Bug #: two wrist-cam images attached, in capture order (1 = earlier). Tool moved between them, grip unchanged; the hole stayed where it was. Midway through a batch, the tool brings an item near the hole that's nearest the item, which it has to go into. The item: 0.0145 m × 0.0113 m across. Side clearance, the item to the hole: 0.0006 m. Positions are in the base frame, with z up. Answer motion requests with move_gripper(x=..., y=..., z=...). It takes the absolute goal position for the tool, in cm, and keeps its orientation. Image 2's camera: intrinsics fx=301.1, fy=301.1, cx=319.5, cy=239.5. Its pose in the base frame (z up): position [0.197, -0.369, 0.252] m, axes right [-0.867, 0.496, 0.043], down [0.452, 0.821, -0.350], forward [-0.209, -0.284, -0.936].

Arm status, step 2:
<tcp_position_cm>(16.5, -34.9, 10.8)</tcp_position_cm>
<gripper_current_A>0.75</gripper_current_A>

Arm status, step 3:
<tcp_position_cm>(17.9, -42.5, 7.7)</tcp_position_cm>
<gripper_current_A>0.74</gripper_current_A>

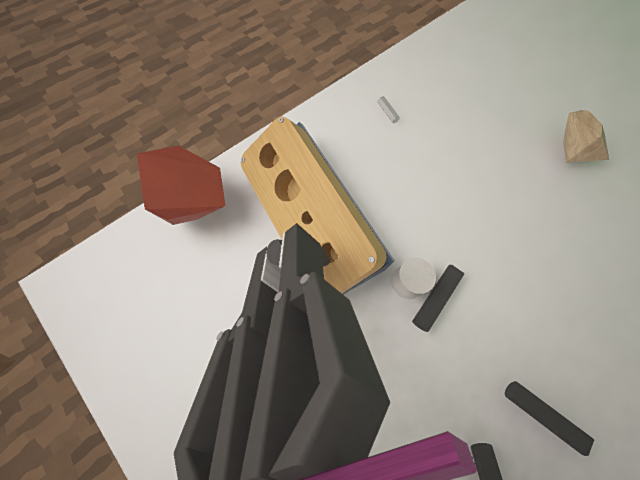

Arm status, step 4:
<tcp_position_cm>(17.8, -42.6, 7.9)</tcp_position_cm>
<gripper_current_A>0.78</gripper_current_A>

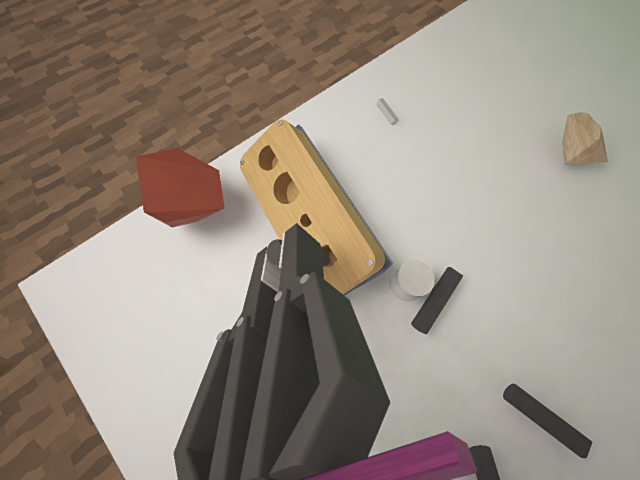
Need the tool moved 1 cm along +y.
move_gripper(x=17.8, y=-41.6, z=7.9)
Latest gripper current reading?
0.78 A
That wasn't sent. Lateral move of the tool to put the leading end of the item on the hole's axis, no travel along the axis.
move_gripper(x=17.7, y=-42.7, z=7.9)
